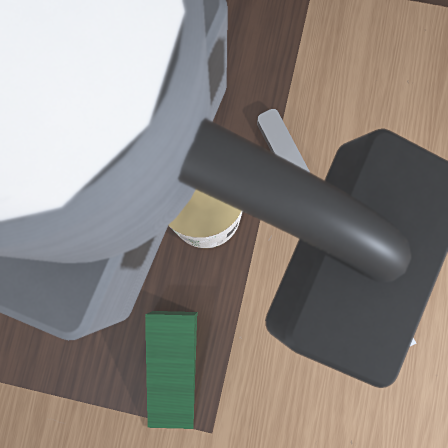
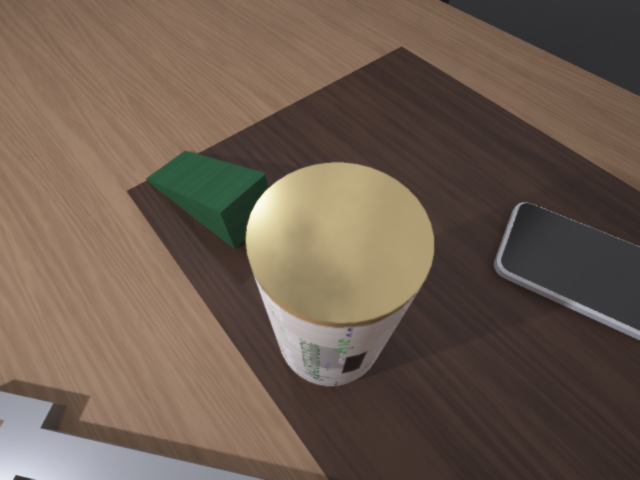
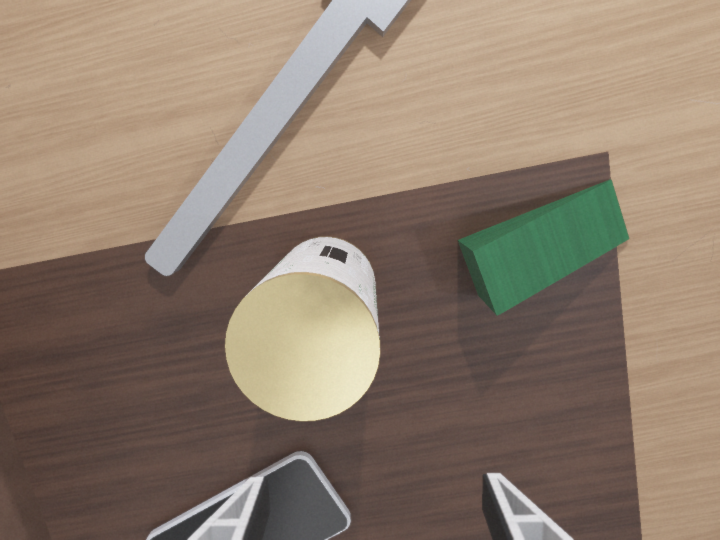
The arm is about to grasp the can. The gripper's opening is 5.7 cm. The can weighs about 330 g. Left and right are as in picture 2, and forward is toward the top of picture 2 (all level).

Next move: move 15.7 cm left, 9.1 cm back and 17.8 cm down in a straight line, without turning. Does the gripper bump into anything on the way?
No.
